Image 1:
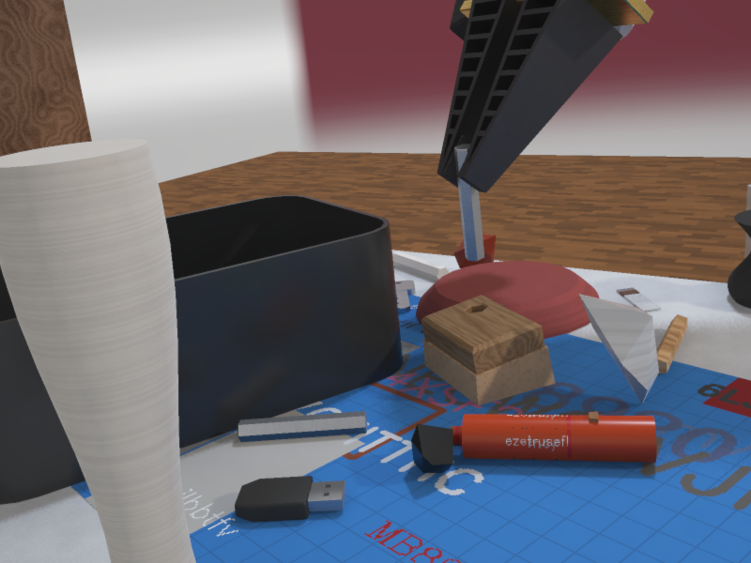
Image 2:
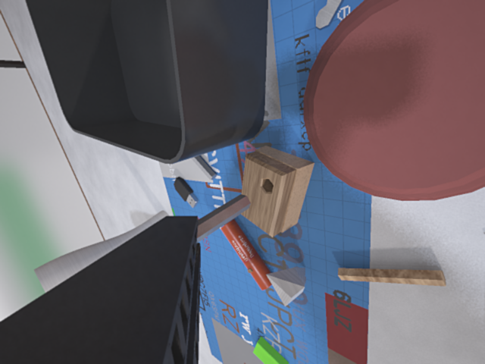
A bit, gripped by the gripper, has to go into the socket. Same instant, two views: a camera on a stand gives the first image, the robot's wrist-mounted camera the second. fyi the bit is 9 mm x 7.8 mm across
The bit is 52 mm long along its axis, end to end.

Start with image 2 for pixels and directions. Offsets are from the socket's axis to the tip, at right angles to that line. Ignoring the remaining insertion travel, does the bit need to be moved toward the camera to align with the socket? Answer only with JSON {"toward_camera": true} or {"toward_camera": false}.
{"toward_camera": false}
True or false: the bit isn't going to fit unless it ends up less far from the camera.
False
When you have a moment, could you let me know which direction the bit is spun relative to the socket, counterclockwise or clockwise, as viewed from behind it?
Clockwise
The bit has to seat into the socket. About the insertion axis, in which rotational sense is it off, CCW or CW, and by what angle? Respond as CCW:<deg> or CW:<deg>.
CW:14.8
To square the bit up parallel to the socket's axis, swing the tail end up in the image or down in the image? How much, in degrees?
Up, 6.2 degrees
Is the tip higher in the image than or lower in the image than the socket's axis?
Lower
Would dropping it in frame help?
No
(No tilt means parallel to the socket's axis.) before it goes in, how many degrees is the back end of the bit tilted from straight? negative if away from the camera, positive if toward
-3.2°
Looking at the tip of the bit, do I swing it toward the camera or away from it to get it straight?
Away
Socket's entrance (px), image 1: (476, 307)
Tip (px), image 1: (474, 257)
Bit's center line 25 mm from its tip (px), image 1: (470, 206)
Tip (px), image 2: (245, 200)
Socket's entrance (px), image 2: (266, 185)
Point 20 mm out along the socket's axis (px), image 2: (244, 195)
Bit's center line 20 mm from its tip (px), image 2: (217, 218)
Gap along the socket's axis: 23 mm
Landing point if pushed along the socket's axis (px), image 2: (272, 188)
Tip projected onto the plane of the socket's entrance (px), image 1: (483, 304)
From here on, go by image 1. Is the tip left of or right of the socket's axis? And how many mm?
Right, 4 mm
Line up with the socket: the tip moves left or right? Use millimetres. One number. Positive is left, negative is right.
4
